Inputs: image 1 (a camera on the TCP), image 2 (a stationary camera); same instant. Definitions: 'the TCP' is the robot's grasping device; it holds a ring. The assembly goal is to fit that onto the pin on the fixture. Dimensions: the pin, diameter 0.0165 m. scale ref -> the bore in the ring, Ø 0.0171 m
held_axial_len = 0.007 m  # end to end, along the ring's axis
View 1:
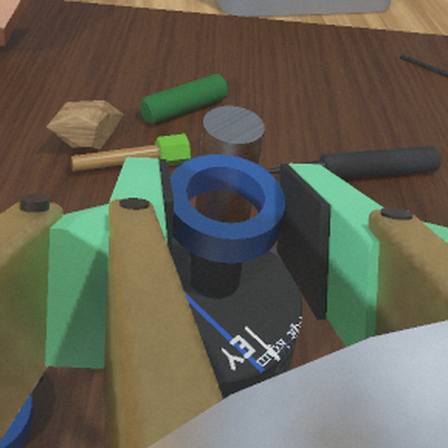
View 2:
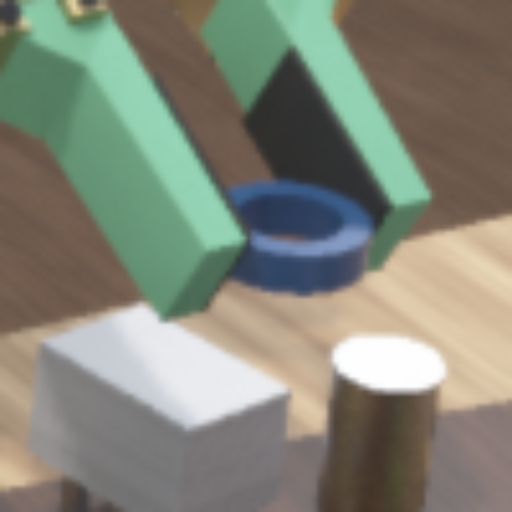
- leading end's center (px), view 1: [222, 217]
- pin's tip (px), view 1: [233, 124]
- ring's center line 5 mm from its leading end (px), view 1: [224, 201]
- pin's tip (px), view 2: [389, 362]
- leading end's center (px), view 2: [285, 258]
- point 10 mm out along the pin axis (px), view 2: [397, 304]
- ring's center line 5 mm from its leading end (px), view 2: [289, 230]
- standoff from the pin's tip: 0.2 mm
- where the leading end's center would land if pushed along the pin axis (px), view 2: [285, 259]
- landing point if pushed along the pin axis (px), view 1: [222, 218]
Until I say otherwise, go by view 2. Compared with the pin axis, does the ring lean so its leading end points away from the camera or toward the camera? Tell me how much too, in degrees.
0 degrees
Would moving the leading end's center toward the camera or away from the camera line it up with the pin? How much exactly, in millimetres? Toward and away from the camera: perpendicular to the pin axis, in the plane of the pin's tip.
toward, 30.0 mm
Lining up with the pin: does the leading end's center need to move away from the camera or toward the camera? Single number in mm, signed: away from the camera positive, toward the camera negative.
-30.0
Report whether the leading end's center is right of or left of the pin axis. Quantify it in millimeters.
left, 17.8 mm
